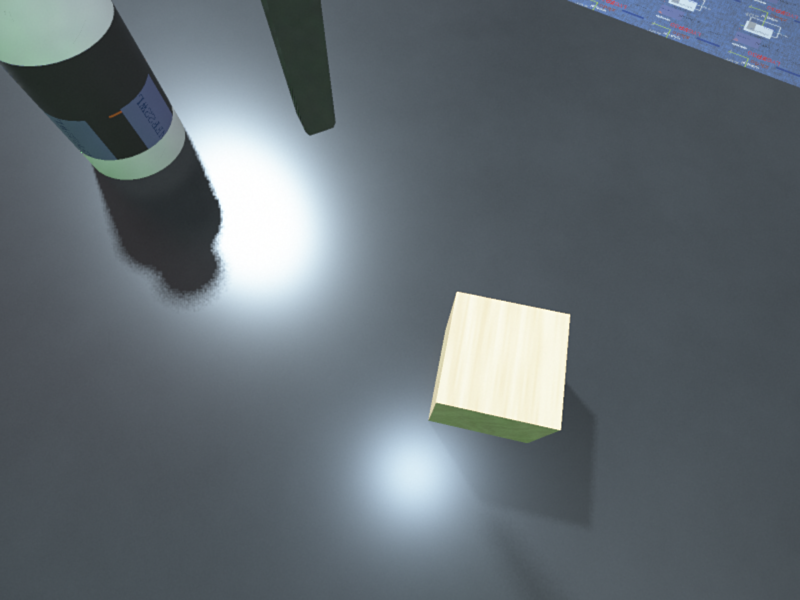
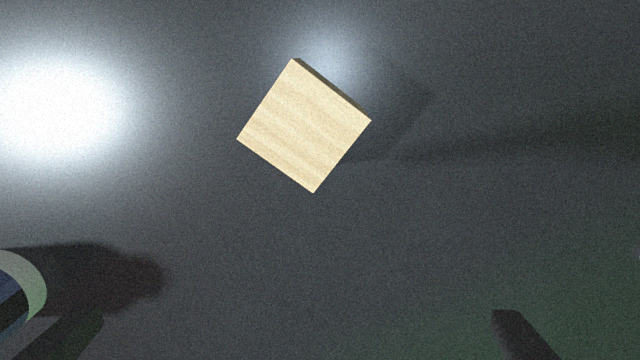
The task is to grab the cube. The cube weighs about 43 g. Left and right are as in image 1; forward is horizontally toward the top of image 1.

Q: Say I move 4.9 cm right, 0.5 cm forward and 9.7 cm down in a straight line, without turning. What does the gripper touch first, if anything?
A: Nothing
